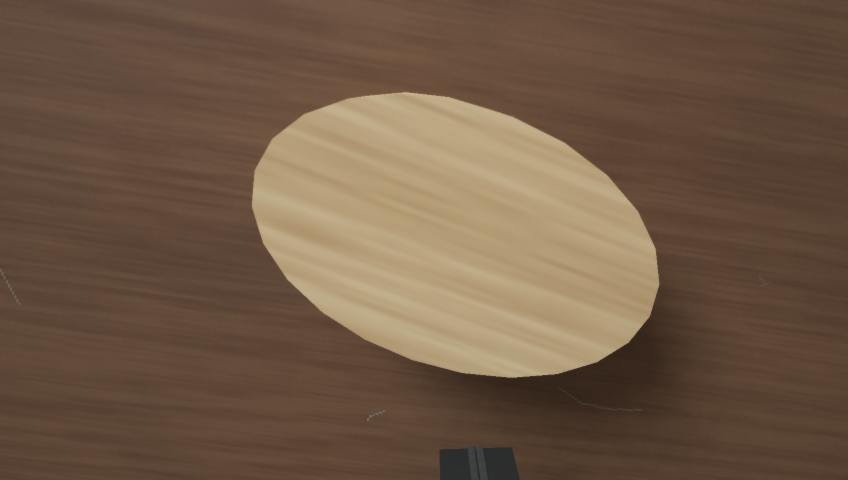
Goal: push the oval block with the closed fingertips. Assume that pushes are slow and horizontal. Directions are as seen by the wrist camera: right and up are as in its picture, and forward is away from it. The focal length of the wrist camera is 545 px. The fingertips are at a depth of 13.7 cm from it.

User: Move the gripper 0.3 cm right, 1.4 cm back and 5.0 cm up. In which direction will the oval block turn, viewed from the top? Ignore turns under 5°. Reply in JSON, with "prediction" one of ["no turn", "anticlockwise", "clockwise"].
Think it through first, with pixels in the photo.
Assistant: The push goes from (475, 470) to (496, 276).
In the photo, it goes mostly up.
The center of mass is at (454, 225). Projected to the push's height, it's at (458, 239).
The push's line passes right of the center of mass.
Pushing up, right of the center of mass, turns it counterclockwise.
Answer: {"prediction": "anticlockwise"}
